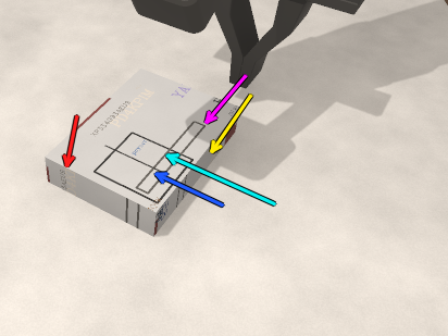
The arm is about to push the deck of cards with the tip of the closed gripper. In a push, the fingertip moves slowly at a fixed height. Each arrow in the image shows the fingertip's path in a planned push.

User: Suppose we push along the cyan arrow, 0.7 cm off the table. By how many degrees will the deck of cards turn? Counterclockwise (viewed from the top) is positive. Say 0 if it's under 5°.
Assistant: 0
